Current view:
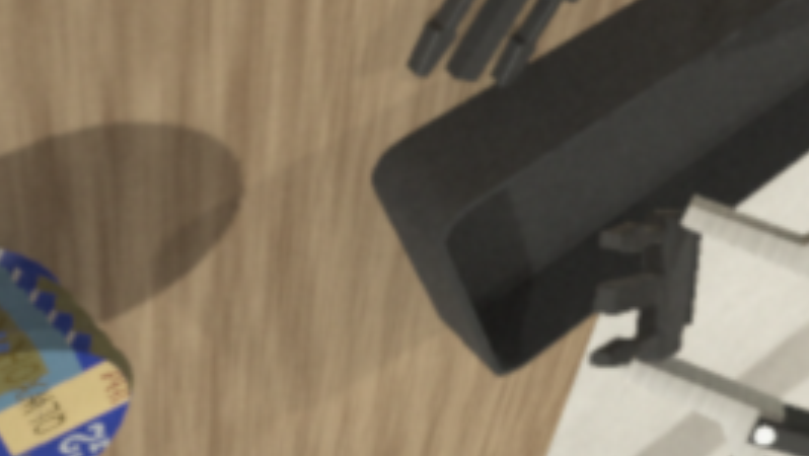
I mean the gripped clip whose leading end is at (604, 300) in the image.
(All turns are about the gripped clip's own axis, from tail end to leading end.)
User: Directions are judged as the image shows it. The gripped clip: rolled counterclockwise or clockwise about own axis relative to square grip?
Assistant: counterclockwise
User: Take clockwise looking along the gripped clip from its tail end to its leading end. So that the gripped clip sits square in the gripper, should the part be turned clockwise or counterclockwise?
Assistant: counterclockwise
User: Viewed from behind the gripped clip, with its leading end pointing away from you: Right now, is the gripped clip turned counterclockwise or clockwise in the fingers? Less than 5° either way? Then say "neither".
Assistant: clockwise
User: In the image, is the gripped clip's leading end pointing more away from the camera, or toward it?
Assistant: toward
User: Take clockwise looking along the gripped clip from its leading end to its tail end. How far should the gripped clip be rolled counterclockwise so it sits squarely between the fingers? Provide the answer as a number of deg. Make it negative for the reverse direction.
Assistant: -19
